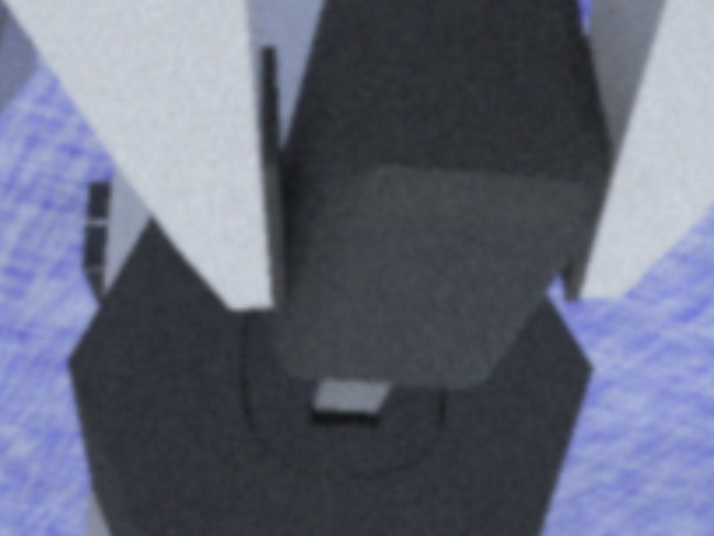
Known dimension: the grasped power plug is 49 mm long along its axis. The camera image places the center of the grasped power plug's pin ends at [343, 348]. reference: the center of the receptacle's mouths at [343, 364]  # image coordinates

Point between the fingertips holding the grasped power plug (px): [419, 247]
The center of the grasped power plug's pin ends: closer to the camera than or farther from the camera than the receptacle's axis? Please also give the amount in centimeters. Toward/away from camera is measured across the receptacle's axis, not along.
Closer, 0.3 cm
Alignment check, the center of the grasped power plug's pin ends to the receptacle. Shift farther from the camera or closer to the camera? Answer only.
Farther
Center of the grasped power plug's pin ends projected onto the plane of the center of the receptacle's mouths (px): [337, 389]
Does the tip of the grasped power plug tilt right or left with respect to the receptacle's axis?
Left
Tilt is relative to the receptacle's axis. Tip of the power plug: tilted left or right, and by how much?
Left by 7°
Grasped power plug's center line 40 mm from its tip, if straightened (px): [382, 91]
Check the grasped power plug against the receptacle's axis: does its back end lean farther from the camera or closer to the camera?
Closer
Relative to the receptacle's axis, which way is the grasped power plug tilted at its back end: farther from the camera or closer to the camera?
Closer
